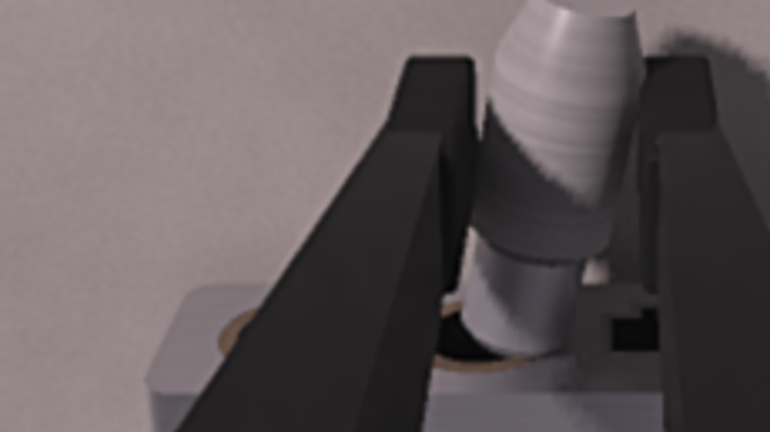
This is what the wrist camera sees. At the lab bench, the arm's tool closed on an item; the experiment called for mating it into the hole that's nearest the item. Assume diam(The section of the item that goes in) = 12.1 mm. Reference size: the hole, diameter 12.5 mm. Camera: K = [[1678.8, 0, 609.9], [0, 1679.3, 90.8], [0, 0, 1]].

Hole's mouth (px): [480, 335]
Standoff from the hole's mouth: 1.0 mm
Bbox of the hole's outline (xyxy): [423, 307, 536, 363]
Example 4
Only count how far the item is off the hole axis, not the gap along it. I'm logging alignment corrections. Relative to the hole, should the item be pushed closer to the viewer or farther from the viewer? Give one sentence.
It should be pushed farther from the viewer.
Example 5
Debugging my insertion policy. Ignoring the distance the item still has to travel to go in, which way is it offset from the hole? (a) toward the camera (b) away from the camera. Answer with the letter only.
a
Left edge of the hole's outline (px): [423, 337]
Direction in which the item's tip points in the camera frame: [-0.20, 0.91, 0.35]
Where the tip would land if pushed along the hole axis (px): [513, 345]
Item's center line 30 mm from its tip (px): [566, 87]
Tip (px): [513, 337]
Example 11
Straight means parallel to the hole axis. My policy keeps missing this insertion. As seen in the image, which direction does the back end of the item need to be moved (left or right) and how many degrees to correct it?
Left, 12 degrees
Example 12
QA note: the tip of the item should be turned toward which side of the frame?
Right
